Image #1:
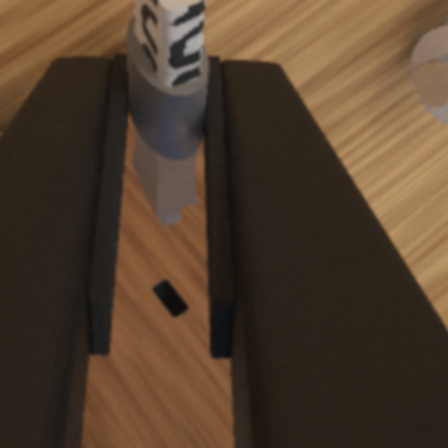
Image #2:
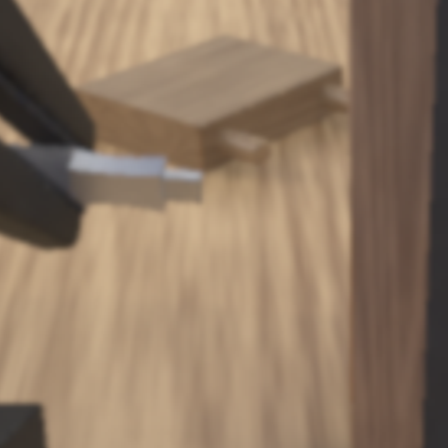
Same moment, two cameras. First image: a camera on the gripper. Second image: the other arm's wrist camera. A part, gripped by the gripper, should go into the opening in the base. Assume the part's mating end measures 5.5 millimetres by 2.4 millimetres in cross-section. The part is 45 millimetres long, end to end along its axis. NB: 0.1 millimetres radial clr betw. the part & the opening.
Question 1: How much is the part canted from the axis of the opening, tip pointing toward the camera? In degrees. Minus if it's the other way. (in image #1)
-4
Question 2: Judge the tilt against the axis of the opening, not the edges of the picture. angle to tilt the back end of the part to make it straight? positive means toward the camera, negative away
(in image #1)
-4°
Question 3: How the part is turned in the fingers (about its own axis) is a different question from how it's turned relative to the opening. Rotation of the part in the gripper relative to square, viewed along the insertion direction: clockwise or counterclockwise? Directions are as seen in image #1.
Counterclockwise
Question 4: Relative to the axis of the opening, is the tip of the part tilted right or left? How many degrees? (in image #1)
Left, 1 degree
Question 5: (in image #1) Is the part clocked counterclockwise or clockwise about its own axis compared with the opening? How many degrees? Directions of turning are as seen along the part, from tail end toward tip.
Clockwise, 13 degrees
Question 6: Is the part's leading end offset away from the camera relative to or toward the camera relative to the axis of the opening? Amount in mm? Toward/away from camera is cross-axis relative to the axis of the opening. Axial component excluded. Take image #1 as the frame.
Toward, 0.7 mm
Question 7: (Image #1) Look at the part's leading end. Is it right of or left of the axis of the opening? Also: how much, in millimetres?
Left, 1.1 mm
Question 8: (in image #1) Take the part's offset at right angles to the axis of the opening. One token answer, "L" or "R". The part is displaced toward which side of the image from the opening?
L
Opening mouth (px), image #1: (170, 298)
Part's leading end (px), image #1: (163, 206)
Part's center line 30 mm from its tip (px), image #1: (166, 71)
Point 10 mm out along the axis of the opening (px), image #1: (170, 266)
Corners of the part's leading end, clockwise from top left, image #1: (146, 192), (163, 185), (180, 221), (163, 228)
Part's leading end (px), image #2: (201, 188)
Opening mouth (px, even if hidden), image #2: (359, 191)
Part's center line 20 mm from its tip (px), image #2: (84, 178)
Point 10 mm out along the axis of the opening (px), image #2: (302, 188)
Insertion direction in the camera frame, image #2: [1.00, 0.04, 0.02]
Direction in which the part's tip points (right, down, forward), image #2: [0.99, 0.07, 0.08]
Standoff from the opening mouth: 27.2 mm
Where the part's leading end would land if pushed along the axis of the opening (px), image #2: (359, 194)
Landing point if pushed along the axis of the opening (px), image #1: (162, 302)
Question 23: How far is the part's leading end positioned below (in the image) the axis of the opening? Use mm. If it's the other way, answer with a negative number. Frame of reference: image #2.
+0.6
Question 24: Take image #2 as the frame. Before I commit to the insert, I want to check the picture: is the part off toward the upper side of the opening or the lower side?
It's off toward the lower side in the picture.
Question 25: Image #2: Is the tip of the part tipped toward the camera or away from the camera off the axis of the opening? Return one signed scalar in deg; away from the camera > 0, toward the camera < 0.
+3
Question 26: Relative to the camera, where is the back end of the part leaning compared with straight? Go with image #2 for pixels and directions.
Toward the camera
